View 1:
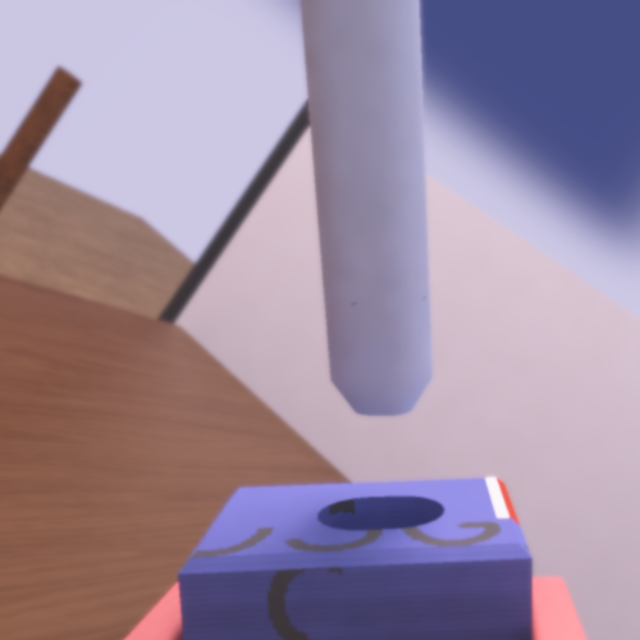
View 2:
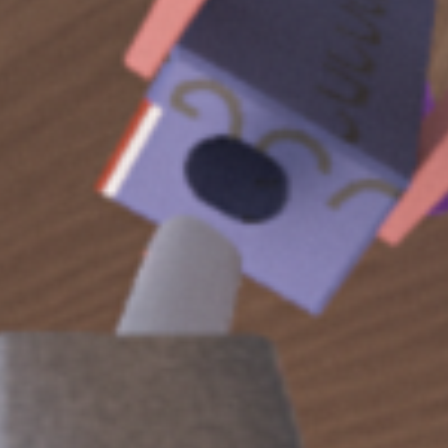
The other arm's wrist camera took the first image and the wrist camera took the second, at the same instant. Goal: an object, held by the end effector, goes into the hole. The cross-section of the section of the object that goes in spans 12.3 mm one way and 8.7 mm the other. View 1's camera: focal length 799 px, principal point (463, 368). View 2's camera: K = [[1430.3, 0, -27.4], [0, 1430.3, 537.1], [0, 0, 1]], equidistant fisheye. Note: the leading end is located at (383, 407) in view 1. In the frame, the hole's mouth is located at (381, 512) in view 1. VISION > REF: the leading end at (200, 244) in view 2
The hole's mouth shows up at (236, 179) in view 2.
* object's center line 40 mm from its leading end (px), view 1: (363, 53)
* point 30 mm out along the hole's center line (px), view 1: (371, 254)
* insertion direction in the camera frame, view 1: [0.02, 0.99, 0.17]
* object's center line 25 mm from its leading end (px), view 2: (177, 322)
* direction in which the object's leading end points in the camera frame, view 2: [0.24, -0.54, 0.81]
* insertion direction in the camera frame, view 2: [0.32, -0.64, 0.70]
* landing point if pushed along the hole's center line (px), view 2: (216, 204)
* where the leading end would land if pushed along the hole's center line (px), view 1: (387, 498)
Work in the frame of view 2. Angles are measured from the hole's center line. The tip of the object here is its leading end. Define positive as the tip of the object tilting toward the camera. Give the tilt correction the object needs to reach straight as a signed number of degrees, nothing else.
9
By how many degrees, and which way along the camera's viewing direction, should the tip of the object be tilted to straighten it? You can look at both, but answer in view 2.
9° toward the camera
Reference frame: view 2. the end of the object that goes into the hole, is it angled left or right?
left
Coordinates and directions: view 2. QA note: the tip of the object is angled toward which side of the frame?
Left
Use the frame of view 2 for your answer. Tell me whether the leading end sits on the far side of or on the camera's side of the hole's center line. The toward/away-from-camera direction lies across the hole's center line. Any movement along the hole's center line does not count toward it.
far side
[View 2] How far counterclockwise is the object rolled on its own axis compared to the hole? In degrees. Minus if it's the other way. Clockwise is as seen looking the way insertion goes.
-8
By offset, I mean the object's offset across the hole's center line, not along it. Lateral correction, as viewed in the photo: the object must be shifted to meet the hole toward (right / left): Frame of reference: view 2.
Right
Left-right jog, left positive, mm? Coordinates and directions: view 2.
-1.3 mm
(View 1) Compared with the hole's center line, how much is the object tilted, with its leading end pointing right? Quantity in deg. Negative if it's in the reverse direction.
1
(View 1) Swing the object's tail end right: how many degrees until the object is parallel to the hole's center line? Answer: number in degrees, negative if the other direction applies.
1
